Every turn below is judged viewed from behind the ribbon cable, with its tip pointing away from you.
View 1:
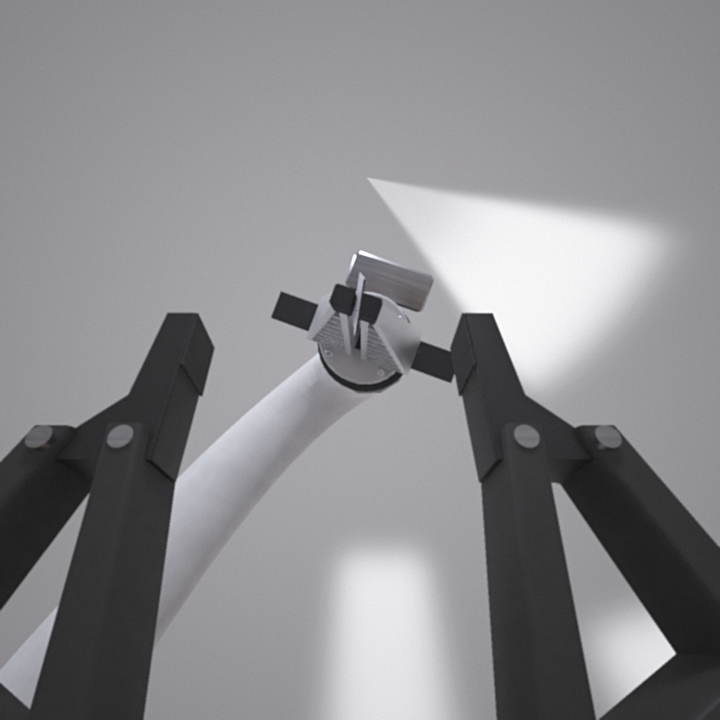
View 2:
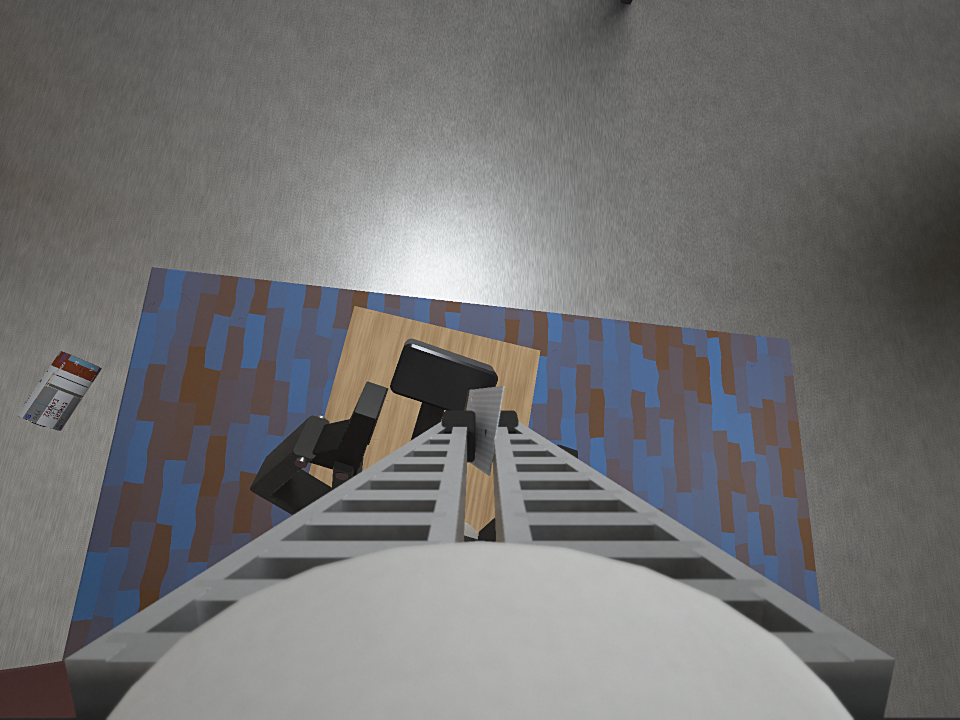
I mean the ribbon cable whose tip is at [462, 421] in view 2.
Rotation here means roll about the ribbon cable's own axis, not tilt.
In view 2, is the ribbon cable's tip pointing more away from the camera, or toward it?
away

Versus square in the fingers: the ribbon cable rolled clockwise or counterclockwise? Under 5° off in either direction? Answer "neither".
clockwise
